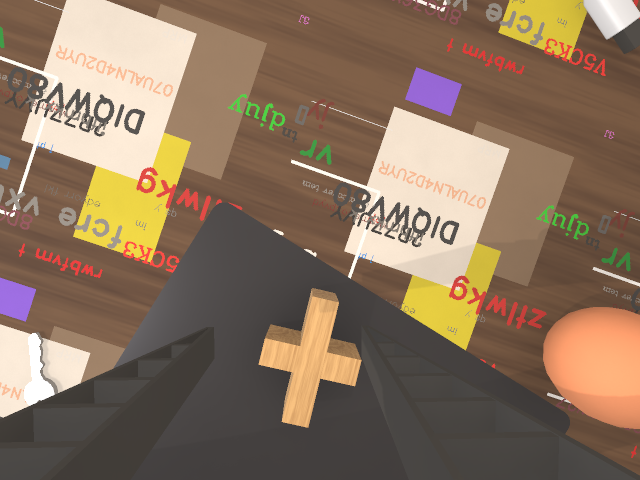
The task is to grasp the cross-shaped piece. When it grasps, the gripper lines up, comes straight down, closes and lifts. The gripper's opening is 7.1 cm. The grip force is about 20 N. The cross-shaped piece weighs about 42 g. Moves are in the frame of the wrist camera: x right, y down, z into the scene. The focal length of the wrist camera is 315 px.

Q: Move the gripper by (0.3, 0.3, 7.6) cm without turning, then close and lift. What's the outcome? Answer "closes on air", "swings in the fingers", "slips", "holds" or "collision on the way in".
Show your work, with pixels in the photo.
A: Open fingertips: (253, 312) and (351, 311)
Their height above the table: 0.5 cm
Way in: clear.
The fingers overlap it by 2.5 cm from their tips.
Width at the pads: 1.7 cm
Once gripped, the pads press on it head-on.
Weight: about 42 g
Center of mass: (310, 353), 2.7 cm horizontally from the middle of where it's gripped
The pads can hold that.
Answer: holds

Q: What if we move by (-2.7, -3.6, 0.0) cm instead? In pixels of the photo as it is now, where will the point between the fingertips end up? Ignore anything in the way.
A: (232, 267)

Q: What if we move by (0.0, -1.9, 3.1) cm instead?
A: (293, 292)

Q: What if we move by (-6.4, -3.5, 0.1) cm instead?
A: (156, 270)

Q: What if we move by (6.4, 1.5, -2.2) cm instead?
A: (437, 394)

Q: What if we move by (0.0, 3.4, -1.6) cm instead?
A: (284, 431)

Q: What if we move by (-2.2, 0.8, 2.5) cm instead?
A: (252, 342)

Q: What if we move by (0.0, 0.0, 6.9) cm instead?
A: (298, 310)
